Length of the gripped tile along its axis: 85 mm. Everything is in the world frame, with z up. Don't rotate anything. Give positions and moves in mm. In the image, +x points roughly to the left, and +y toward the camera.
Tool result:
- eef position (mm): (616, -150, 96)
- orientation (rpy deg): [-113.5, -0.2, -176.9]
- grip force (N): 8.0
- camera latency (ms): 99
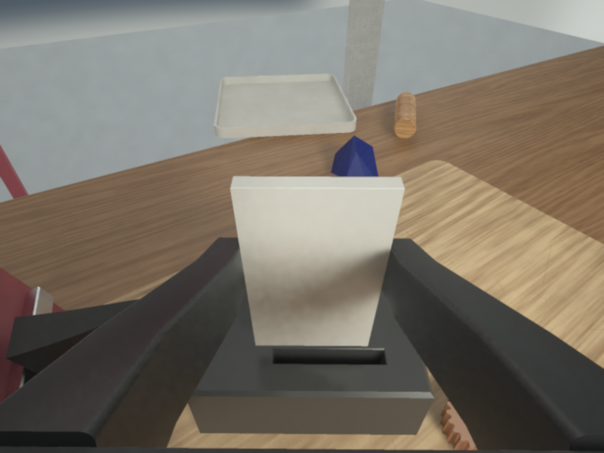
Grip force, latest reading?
8.0 N
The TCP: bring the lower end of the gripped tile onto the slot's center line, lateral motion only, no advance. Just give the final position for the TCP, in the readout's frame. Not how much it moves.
(608, -148, 96)
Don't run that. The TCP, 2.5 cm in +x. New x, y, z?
(641, -150, 96)
